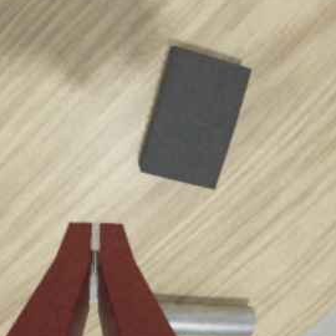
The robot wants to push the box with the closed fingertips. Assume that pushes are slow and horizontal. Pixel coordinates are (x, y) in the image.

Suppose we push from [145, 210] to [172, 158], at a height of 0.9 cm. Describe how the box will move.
It slides along with almost no turn.
